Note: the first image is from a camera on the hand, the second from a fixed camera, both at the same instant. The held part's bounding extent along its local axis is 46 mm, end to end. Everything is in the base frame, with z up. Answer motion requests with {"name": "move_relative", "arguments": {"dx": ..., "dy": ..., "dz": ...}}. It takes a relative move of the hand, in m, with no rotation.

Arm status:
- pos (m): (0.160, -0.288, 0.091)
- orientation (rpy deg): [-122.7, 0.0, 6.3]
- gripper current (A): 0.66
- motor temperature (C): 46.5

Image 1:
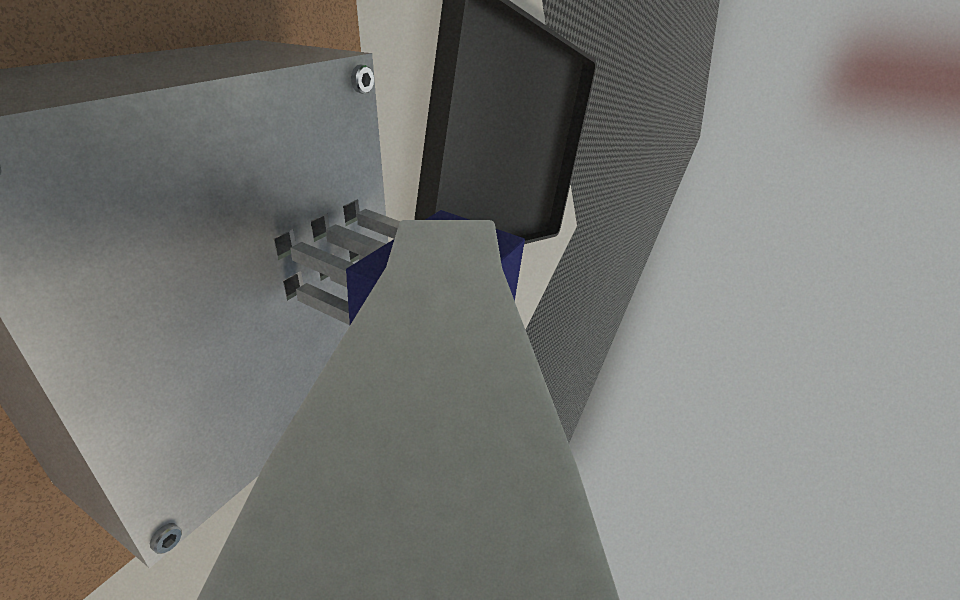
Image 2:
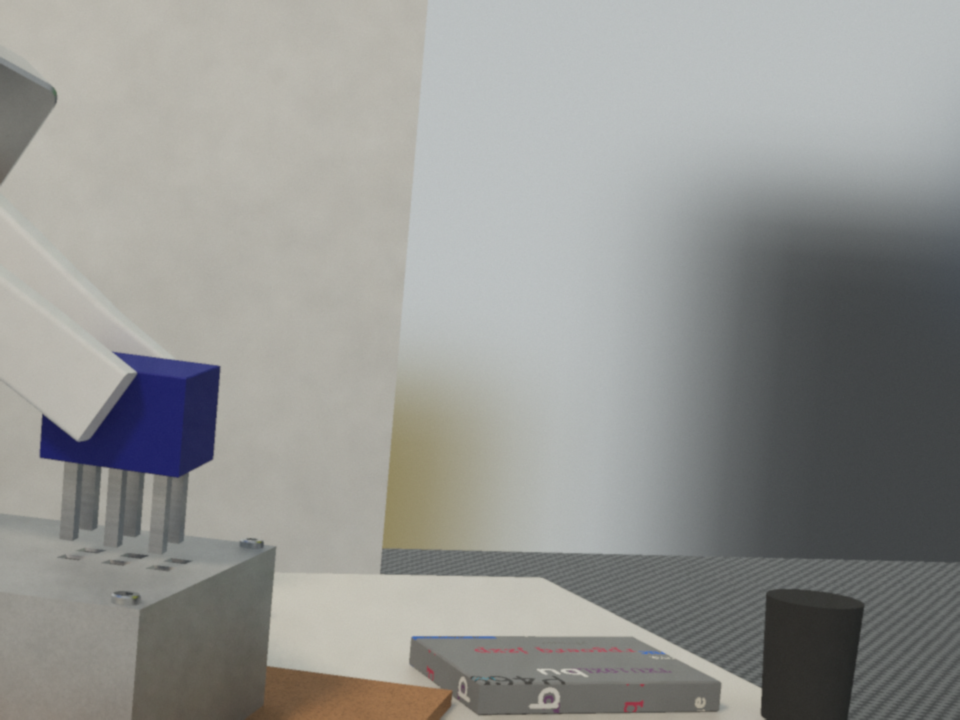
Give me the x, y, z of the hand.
(0.160, -0.288, 0.091)
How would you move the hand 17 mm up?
{"name": "move_relative", "arguments": {"dx": 0.000, "dy": 0.000, "dz": 0.017}}
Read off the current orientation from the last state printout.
[-122.7, 0.0, 6.3]
